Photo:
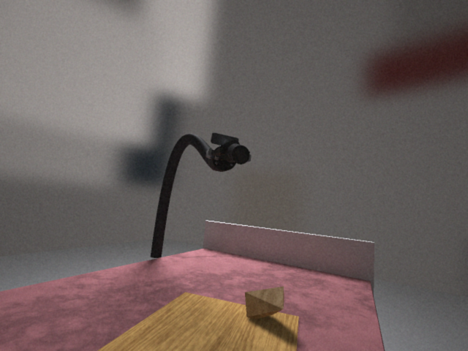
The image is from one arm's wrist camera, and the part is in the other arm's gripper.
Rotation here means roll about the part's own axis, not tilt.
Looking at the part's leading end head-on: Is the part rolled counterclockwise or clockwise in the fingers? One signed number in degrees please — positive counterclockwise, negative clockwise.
31
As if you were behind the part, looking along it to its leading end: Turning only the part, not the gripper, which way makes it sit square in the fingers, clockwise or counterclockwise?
Counterclockwise
